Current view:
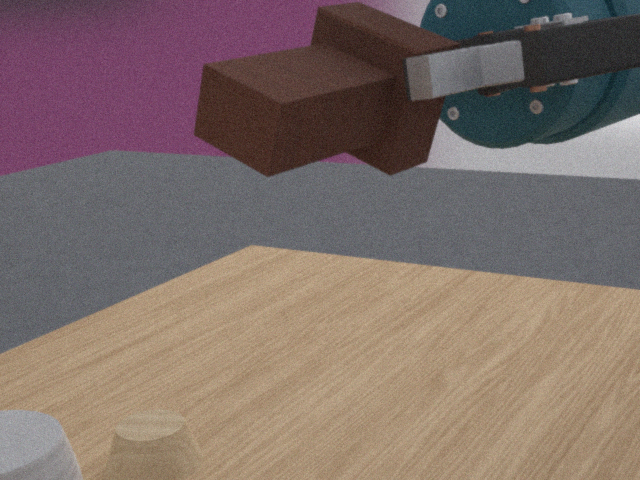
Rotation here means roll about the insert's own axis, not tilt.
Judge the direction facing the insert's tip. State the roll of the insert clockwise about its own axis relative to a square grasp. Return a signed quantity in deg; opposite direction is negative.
27
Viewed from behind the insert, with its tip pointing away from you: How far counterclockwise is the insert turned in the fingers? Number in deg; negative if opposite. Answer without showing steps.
27
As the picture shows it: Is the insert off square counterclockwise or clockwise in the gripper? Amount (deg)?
Clockwise, 27 degrees
